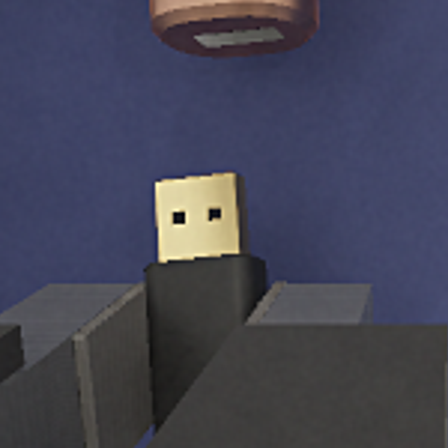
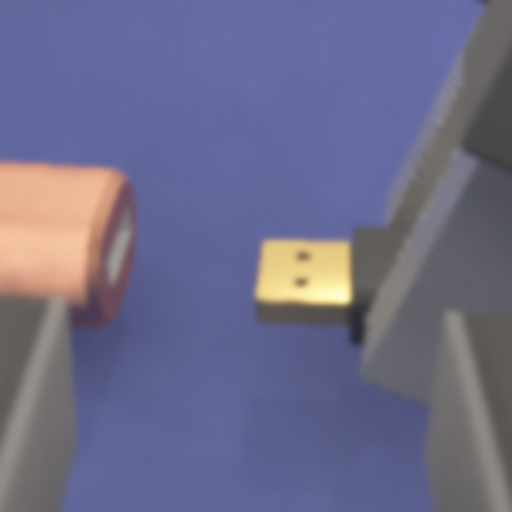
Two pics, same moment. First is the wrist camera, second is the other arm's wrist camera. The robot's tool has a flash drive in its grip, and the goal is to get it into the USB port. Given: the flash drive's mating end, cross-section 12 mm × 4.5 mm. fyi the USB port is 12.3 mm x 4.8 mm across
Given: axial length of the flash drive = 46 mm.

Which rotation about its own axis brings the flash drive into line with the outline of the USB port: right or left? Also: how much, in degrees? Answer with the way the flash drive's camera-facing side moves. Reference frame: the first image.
1° left
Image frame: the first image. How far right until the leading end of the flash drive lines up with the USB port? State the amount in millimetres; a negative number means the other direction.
6.1
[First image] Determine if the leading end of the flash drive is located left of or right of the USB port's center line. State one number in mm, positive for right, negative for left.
-6.1
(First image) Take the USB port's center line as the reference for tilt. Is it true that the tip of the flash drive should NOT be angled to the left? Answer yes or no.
yes
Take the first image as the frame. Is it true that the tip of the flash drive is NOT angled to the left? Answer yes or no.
no
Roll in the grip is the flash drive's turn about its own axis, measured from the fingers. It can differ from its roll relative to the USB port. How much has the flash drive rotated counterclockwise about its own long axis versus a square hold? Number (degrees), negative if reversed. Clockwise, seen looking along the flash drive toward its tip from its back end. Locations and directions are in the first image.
9
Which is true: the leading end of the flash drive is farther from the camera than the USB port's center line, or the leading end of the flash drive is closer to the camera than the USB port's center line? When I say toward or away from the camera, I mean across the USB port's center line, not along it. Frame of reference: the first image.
Farther
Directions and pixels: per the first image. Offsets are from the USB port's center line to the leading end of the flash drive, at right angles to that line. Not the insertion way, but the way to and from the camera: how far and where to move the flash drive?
1.5 mm closer to the camera
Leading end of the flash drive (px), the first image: (200, 179)
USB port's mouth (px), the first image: (239, 37)
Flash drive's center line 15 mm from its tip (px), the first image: (207, 282)
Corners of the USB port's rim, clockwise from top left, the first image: (192, 36), (274, 27), (285, 38), (206, 47)
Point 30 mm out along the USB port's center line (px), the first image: (245, 242)
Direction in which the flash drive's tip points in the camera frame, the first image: [-0.09, -0.99, 0.08]
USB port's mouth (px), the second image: (119, 245)
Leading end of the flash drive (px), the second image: (259, 280)
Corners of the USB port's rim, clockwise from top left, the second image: (127, 205), (131, 231), (111, 288), (107, 261)
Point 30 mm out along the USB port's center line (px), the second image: (334, 260)
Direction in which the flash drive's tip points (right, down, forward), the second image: [-1.00, -0.04, 0.09]
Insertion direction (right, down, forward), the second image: [-0.99, -0.07, 0.12]
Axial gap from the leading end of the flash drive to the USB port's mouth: 20.5 mm
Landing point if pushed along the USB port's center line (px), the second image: (108, 269)
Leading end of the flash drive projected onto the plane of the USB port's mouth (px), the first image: (196, 39)
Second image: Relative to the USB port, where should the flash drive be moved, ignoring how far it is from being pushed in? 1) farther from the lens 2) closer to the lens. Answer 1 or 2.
1
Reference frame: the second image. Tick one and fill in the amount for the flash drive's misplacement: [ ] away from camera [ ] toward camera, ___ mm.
Toward camera, 5.3 mm
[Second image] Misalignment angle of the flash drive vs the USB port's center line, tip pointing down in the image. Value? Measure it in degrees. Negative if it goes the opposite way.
2
